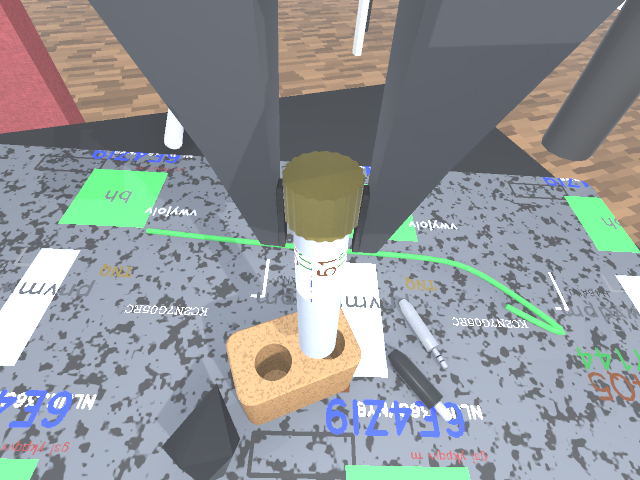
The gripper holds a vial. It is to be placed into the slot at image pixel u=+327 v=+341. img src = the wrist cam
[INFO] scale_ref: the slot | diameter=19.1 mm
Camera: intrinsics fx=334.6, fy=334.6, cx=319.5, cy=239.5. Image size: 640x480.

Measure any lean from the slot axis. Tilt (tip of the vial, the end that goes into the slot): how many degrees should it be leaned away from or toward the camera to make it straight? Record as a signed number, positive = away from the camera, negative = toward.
3.3°
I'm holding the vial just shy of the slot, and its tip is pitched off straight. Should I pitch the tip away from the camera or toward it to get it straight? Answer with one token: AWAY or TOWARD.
AWAY
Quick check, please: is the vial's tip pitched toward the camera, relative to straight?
Yes
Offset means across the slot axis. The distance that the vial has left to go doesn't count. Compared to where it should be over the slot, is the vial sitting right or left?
left
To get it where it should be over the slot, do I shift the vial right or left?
right
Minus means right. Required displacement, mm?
-5.1 mm
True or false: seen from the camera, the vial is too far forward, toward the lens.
True
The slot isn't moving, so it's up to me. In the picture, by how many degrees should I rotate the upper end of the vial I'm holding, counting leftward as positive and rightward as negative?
-3.2°
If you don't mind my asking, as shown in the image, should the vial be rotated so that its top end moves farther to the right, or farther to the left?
Its top end should move 3.2° farther to the right.
